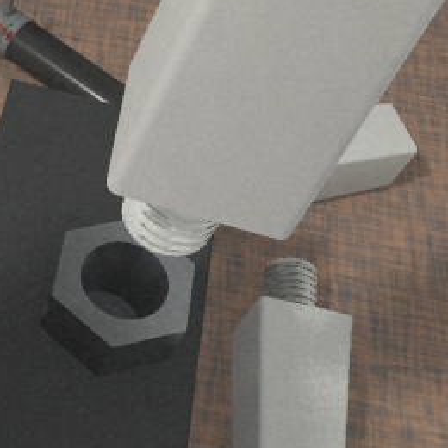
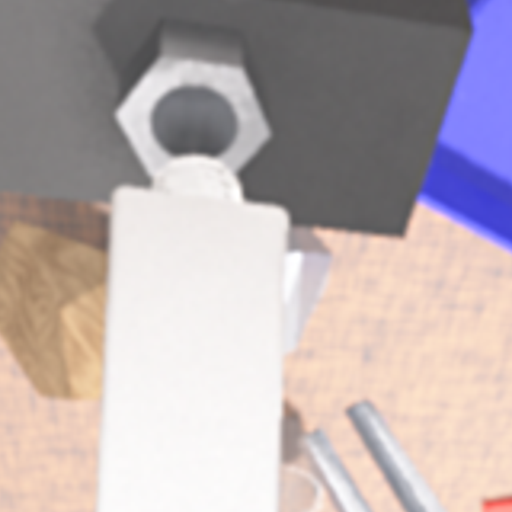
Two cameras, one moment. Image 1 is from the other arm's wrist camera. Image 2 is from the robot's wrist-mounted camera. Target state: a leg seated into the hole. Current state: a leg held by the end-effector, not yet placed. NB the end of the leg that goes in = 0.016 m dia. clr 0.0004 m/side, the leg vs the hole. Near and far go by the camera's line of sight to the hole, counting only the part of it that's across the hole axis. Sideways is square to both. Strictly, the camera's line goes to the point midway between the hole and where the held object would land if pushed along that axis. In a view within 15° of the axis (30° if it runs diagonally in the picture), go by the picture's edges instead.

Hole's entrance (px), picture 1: (124, 279)
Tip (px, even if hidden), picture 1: (165, 219)
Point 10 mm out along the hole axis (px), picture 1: (138, 252)
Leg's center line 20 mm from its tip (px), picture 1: (207, 144)
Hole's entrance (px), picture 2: (194, 124)
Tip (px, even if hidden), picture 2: (196, 192)
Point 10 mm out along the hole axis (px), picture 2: (193, 157)
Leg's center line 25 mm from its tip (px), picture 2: (192, 287)
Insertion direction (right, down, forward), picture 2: [-0.04, -0.82, 0.58]
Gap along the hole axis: 22.3 mm
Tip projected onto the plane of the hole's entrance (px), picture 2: (197, 117)
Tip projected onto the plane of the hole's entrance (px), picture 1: (133, 283)
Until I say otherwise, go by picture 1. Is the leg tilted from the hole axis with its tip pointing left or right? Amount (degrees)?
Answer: 1° left
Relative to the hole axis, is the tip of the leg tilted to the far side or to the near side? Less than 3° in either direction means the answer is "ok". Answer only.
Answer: ok
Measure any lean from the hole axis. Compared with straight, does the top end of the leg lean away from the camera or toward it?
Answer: away
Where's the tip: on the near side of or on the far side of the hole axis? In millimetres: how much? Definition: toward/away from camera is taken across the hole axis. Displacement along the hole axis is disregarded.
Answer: 0.0 mm
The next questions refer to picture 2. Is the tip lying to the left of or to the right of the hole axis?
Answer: Right
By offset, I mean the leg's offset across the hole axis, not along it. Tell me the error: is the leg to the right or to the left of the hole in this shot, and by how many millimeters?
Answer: To the right, 0.6 millimeters
